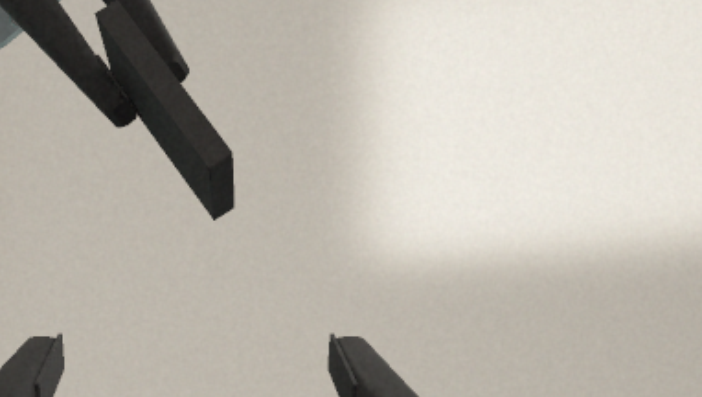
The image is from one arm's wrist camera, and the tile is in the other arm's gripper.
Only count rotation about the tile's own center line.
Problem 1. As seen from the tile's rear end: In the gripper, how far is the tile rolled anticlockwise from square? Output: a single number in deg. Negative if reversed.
13
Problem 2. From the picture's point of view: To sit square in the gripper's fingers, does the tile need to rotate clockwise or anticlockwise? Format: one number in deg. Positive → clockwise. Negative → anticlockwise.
-13
